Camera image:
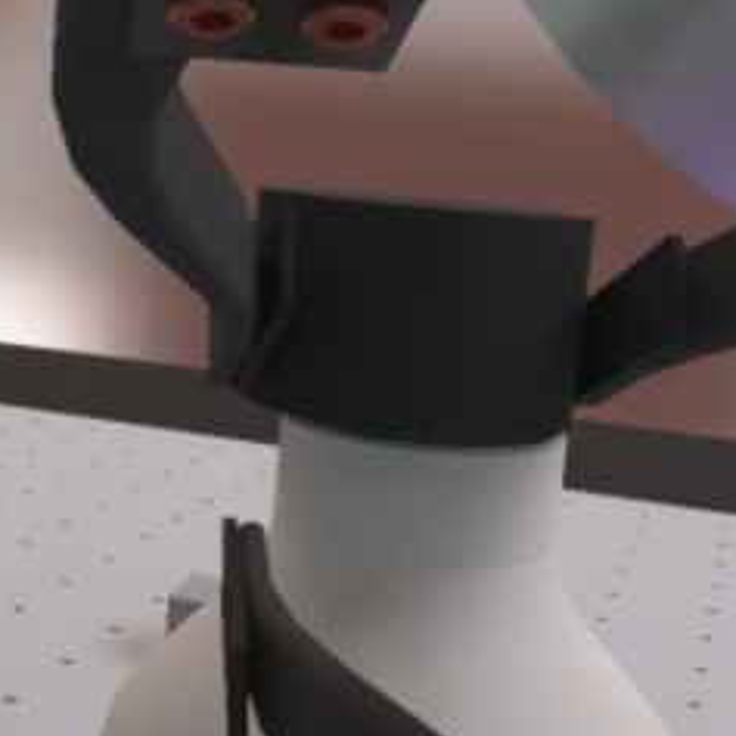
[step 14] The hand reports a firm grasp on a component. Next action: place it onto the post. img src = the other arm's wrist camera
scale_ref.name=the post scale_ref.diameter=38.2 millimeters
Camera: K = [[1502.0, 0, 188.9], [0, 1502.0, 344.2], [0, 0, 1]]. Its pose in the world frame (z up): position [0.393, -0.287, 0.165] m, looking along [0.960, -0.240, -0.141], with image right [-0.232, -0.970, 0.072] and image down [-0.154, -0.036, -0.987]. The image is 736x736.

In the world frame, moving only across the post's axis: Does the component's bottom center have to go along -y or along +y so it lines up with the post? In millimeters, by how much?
3.0 mm -y
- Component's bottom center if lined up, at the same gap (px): [423, 407]
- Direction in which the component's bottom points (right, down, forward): [-0.09, 0.99, 0.13]
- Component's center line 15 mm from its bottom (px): [414, 296]
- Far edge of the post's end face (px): [423, 395]

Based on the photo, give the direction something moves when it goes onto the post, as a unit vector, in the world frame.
[0.00, 0.00, -1.00]
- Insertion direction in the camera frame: [-0.07, 0.99, 0.14]
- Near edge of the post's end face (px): [421, 443]

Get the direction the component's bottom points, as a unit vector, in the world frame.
[0.00, 0.02, -1.00]
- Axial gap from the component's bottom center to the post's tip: 1.4 mm
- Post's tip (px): [422, 417]
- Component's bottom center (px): [402, 406]

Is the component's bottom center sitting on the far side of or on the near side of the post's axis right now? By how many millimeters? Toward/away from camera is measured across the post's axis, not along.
Unclear from this view: somewhere between 3.0 mm to the near side and 8.0 mm to the far side. A closer look or another angle would help.
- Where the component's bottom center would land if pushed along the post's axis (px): [401, 416]

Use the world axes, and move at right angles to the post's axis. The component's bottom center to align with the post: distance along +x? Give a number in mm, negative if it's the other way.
-0.2

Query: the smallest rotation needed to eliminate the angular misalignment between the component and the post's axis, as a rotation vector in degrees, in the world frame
[-1, 0, 0]
